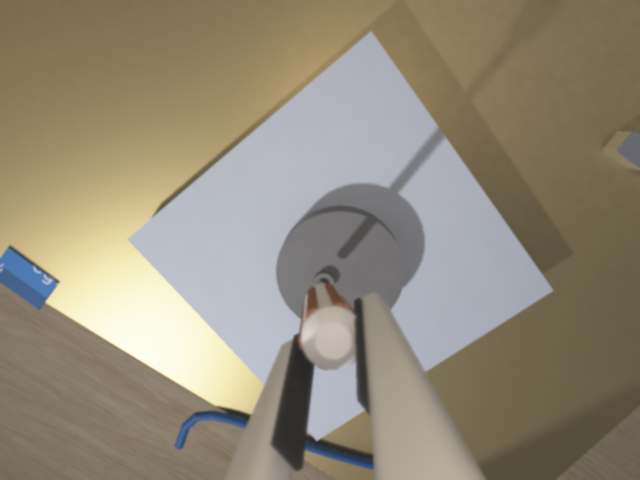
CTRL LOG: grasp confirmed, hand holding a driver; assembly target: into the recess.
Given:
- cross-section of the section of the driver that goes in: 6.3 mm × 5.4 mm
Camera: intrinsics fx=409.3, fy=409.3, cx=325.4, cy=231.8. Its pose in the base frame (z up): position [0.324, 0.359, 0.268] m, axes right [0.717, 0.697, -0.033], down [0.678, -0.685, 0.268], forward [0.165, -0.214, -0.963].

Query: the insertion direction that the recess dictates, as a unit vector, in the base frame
[0.00, 0.00, -1.00]
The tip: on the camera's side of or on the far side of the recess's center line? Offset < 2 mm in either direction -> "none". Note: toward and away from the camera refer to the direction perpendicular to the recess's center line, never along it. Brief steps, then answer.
Tip at [319, 286], recess at [323, 282]
Gap along the axis ≈ 11.3 mm
Pushed straight in, it lands at [319, 278]
Its miss has a component of 4.0 px towards the camera
Scale that way ≈ 1.58 px/mm
Offset = 4.0 / 1.58 = 2.5 mm
Final answer: Camera's side
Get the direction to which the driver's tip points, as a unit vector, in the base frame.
[0.17, -0.28, -0.95]
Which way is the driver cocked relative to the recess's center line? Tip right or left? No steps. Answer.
Left
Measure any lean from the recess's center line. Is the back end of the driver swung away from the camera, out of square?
No
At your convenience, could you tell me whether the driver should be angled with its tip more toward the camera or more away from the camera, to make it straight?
Toward
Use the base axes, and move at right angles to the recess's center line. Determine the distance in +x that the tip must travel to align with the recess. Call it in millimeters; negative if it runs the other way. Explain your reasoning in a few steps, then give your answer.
Move right ≈ 2.6 mm, along [0.79, 0.62, 0.00]
Move away from the camera ≈ 2.5 mm, along [0.62, -0.79, 0.00]
x: 2.6 × 0.79 + 2.5 × 0.62 = 3.6 mm
Final answer: 3.6
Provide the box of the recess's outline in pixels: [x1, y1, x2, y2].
[318, 277, 329, 288]
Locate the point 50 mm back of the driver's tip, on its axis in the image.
[321, 295]
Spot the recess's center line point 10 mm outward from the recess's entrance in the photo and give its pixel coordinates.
[323, 289]
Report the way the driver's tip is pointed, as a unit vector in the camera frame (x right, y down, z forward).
[-0.04, 0.05, 1.00]
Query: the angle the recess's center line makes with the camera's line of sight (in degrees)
23°
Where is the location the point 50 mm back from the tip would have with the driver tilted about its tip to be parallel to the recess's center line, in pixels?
[313, 330]
